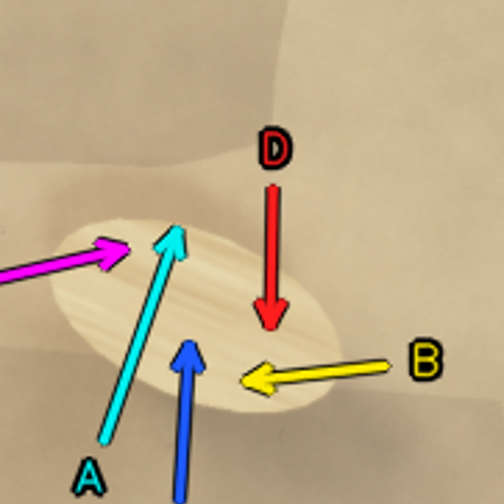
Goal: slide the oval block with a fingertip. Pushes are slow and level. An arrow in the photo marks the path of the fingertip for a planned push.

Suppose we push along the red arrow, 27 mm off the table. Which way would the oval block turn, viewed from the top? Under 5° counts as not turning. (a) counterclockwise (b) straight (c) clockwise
c
